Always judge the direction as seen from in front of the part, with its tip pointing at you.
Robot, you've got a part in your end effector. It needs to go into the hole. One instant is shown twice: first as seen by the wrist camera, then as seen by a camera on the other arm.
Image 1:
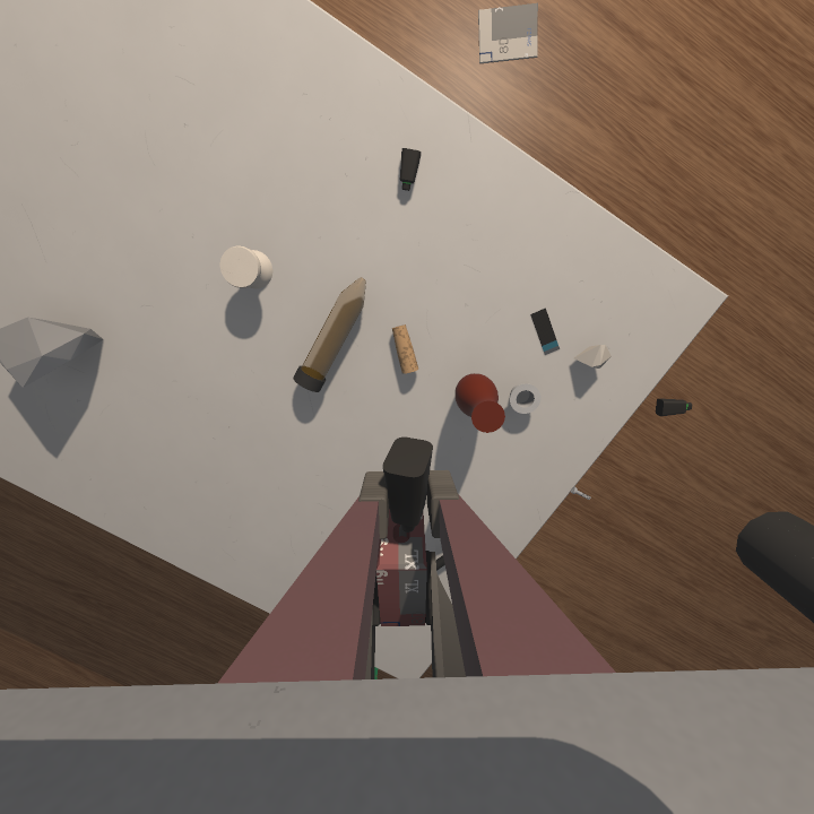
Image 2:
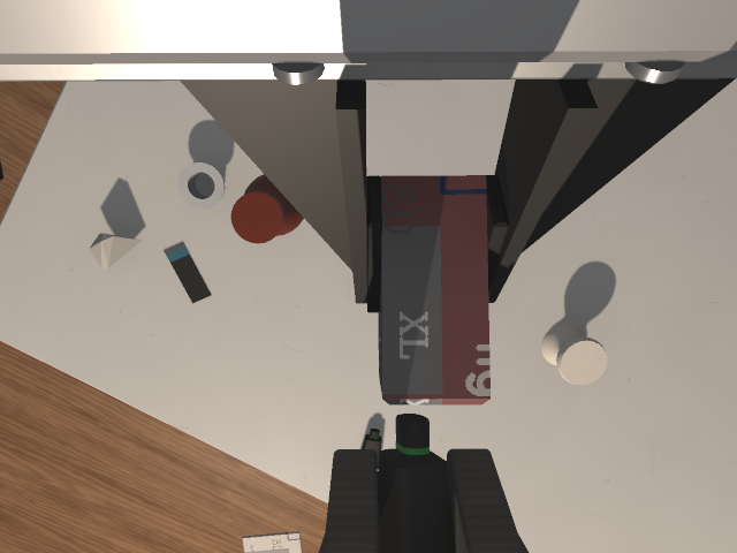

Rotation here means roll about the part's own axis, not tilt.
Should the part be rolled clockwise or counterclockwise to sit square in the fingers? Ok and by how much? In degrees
clockwise, 17 degrees

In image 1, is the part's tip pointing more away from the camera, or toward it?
away

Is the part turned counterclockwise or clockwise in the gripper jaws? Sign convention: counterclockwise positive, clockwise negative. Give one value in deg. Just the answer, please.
17
